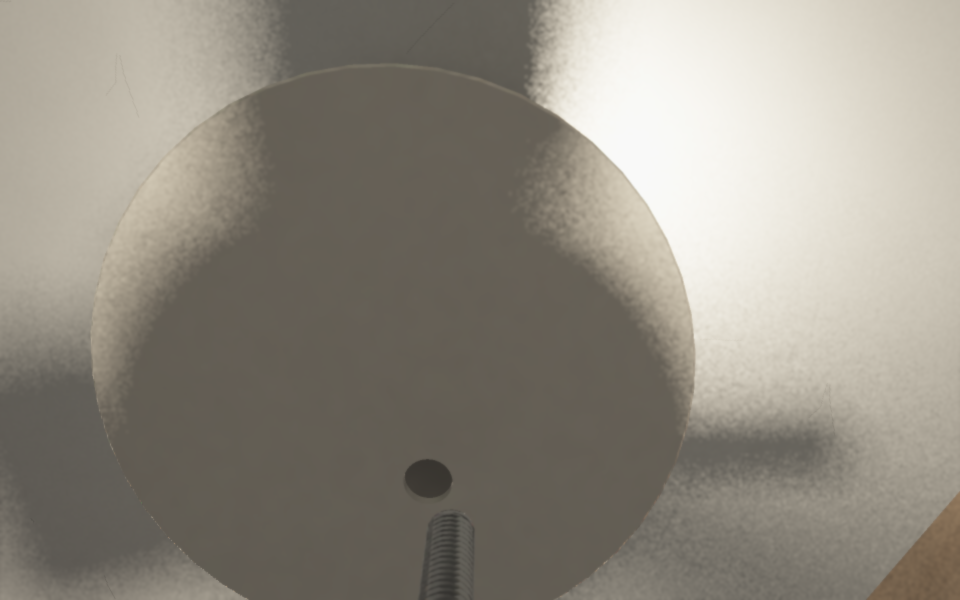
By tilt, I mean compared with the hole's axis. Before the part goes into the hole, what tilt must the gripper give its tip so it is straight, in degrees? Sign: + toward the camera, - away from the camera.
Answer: -3°

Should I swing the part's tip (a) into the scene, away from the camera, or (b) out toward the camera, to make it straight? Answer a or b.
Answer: a

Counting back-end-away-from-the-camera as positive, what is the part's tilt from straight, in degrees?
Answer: 3 degrees

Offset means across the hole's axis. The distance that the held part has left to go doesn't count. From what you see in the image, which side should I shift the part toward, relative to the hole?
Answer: The left

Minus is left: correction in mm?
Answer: -4 mm

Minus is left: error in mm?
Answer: 4 mm

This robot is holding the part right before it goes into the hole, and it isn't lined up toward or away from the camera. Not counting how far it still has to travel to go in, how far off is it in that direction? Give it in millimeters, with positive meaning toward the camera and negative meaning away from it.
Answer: -1 mm
